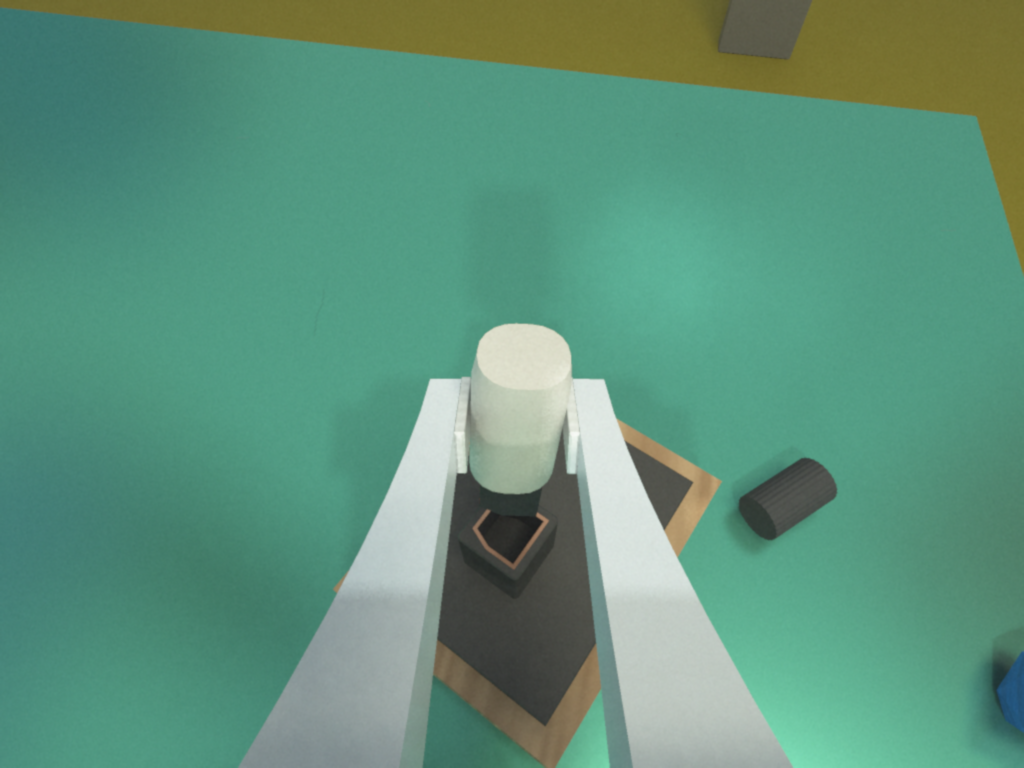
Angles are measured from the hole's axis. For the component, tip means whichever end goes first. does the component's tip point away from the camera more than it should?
no

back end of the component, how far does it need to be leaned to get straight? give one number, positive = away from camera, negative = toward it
-7°

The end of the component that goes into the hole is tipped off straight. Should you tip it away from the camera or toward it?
away

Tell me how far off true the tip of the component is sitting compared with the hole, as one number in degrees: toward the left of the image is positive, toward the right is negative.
4°

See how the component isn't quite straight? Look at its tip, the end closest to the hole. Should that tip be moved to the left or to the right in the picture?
Right

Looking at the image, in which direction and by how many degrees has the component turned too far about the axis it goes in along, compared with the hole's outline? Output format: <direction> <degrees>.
counterclockwise 35

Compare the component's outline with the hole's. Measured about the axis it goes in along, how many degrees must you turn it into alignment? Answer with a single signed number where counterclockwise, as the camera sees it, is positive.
-35 degrees

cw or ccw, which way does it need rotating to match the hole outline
cw
